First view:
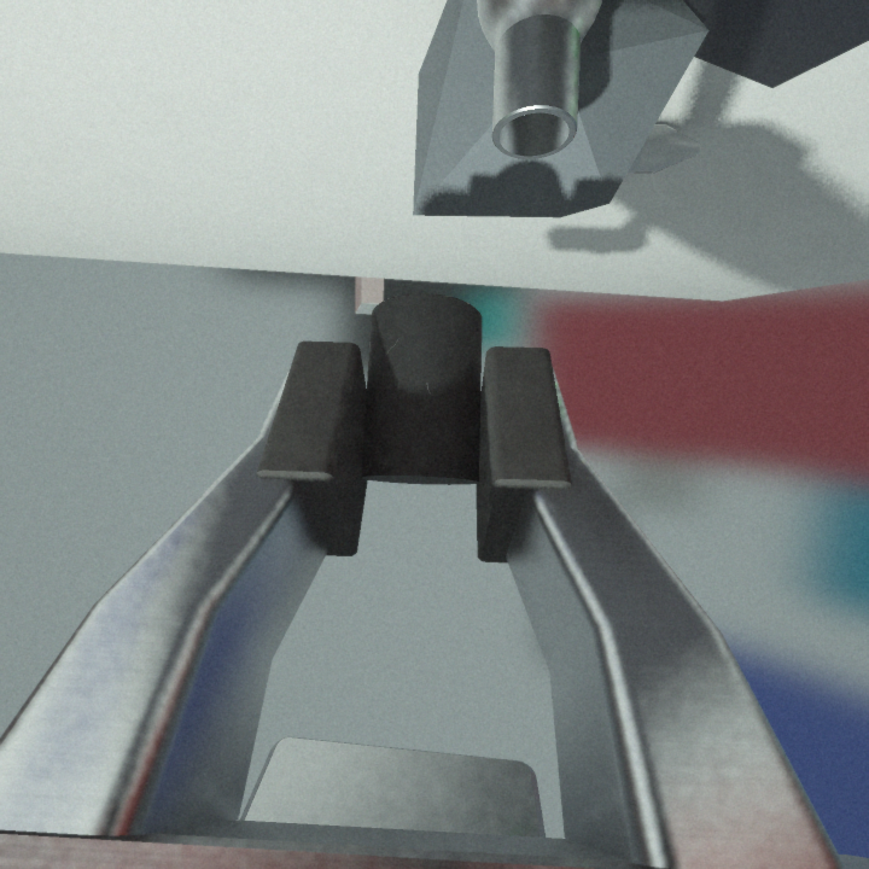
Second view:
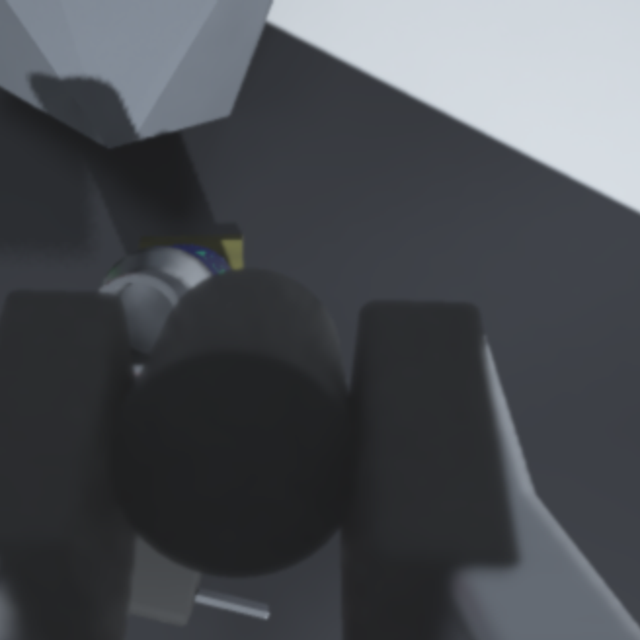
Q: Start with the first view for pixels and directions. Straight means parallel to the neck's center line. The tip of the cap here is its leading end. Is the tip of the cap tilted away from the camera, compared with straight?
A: Yes
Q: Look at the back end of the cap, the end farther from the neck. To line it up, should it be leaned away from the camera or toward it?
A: Away
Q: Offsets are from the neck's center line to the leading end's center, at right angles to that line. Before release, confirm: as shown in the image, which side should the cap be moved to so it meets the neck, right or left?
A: Right
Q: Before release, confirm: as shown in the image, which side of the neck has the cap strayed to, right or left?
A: Left
